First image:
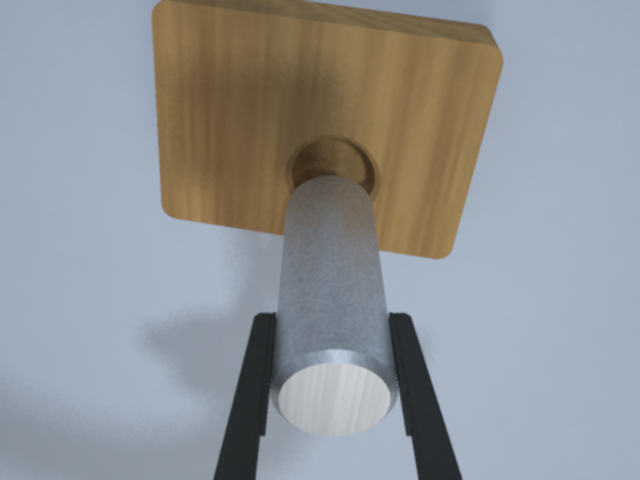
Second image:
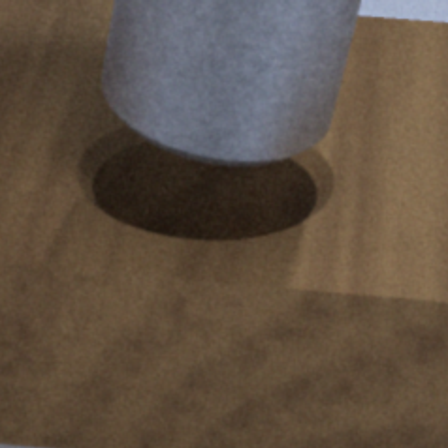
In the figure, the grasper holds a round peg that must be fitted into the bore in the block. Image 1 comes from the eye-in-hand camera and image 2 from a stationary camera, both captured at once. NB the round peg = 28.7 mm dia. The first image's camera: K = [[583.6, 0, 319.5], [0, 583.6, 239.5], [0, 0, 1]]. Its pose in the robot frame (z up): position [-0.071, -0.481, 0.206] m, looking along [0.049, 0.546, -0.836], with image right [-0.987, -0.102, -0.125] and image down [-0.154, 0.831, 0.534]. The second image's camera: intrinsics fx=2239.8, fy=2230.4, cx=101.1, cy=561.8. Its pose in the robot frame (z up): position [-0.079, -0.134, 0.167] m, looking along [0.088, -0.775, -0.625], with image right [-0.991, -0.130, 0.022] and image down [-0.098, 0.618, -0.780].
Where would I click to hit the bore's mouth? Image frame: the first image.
[332, 179]
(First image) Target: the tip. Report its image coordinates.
[329, 210]
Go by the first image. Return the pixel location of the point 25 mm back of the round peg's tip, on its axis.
[330, 256]
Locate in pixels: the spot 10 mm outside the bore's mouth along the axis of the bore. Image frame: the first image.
[329, 193]
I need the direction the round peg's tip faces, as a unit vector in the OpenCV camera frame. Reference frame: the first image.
[0.00, -0.58, 0.81]
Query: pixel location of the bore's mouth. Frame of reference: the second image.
[205, 175]
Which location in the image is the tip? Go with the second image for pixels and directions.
[214, 111]
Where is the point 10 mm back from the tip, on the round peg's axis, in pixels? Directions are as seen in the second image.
[229, 38]
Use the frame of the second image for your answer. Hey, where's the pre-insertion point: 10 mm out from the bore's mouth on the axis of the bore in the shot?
[209, 104]
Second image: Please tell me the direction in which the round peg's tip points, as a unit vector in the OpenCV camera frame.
[-0.15, 0.74, 0.66]
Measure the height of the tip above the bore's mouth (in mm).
11.9
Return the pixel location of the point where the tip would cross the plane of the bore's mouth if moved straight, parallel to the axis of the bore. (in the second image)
[209, 196]
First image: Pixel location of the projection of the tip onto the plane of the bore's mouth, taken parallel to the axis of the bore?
[333, 193]
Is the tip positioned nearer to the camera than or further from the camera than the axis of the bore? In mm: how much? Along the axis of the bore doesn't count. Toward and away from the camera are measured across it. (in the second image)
5.5 mm nearer
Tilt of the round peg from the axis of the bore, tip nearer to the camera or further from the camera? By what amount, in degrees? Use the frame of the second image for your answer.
3 deg further
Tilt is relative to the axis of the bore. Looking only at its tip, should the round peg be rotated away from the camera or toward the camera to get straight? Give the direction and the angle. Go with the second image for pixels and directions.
Toward the camera, 3°
